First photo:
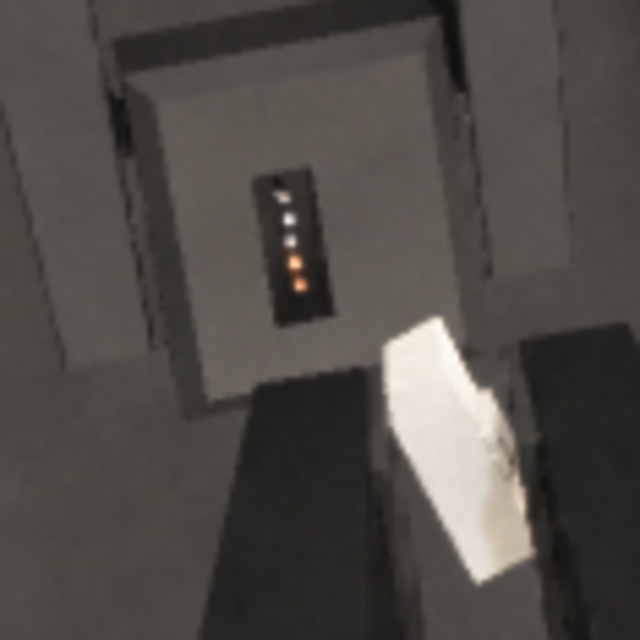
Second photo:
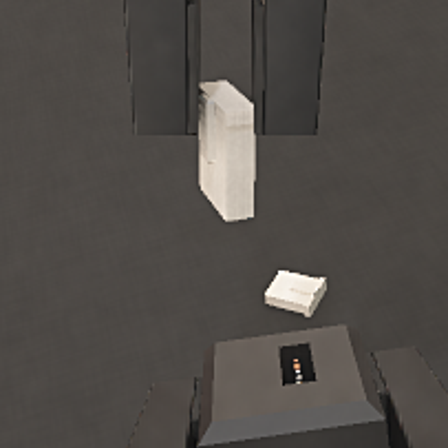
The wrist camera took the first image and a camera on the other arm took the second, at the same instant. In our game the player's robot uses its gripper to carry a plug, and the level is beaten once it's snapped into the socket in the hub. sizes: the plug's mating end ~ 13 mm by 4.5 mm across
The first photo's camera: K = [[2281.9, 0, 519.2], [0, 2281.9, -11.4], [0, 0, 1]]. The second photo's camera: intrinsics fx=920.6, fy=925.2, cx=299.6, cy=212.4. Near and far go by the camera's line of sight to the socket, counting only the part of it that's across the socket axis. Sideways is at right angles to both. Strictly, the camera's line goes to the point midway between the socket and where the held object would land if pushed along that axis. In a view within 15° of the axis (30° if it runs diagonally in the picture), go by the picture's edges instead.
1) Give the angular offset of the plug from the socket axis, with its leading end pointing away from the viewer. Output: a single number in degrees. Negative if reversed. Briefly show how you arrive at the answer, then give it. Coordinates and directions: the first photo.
If it were straight, the plug would be seen about 25° from end-on
It's seen about 15° from end-on
Its tail end leans 25 - 15 = 10° toward the viewer, so its leading end points away from the viewer
So: +10
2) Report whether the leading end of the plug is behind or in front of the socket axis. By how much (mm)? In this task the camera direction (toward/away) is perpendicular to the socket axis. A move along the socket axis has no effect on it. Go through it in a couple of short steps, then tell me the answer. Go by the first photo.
The first photo: leading end at (450,405), socket at (293,247)
The second photo: leading end at (226,203), socket at (296,363)
Let g be the gap along the axis, d the offset away from the first photo's camera, and s the offset to the right in the first photo
s ≈ 5.9 mm
In the first photo it looks 15.5 mm out along the axis: 0.34 g + 0.94 d - 0.04 s = 15.5
In the second photo it looks 26.0 mm out along the axis: 0.9 g + 0.43 d - 0.12 s = 26.0
Solving: g = 26.2 mm, d = 7.3 mm
So: Behind, 7.3 mm
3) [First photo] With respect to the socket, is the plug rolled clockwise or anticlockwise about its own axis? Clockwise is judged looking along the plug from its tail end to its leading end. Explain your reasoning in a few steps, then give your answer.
Across its leading end, its midline runs from (424,418) to (477,391)
Matched to the socket, that would run from (421,410) to (480,400)
So it's rolled about 18° anticlockwise
So: Anticlockwise
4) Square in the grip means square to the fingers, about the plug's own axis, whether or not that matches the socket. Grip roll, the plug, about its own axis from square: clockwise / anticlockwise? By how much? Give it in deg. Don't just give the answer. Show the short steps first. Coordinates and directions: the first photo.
Across its leading end, its midline runs from (424,418) to (477,391)
Square in the fingers, that would run from (421,410) to (480,400)
So it's rolled about 18° anticlockwise
So: Anticlockwise, 18°
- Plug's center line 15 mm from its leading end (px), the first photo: (458,463)
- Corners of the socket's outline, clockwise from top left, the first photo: (250,177), (311,165), (336,316), (275,328)
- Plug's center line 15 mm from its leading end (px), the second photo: (226,113)
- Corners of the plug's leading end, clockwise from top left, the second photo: (200,189), (226,186), (253,218), (225,222)
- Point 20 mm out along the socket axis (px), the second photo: (281,246)
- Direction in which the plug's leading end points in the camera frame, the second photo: [-0.03, 0.90, 0.43]
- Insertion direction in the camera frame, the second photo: [0.12, 0.95, 0.30]
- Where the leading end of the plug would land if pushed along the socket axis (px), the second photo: (248,354)
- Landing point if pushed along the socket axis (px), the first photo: (390,290)
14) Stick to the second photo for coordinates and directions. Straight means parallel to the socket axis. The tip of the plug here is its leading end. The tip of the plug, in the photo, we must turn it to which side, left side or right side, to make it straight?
right
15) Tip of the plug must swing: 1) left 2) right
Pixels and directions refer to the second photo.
2
